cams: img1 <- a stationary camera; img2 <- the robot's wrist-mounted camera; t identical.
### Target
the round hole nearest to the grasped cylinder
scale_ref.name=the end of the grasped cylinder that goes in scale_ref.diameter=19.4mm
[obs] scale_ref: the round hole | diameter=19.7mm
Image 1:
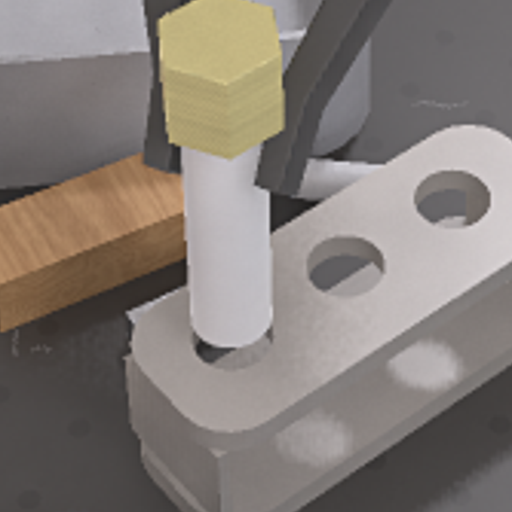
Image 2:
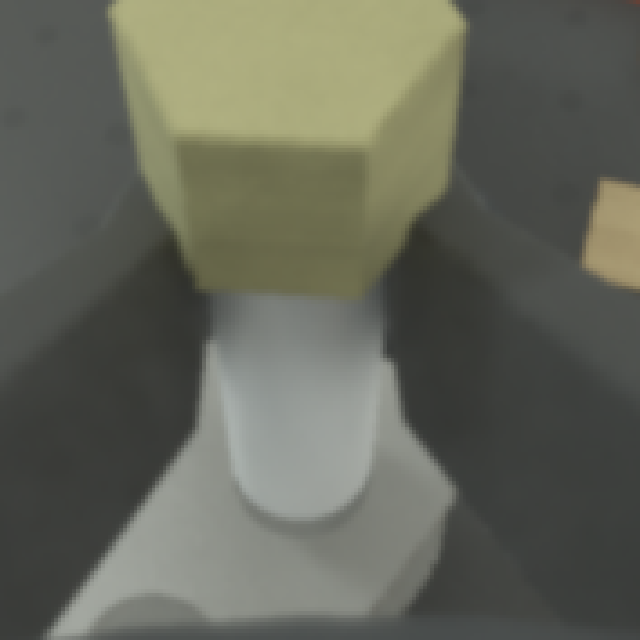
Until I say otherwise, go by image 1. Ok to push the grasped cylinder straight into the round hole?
Yes. It's lined up and straight, so guide it straight in.
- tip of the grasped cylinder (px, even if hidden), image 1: (231, 318)
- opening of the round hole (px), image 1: (232, 337)
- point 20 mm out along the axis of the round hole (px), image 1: (230, 285)
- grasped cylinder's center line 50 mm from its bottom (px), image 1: (225, 181)
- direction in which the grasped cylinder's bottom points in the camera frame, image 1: [-0.04, 0.73, 0.68]
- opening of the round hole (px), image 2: (302, 475)
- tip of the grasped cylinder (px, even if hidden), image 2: (302, 458)
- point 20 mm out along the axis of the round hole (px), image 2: (301, 424)
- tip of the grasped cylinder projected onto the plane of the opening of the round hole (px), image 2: (302, 475)
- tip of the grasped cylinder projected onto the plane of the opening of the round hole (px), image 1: (232, 337)
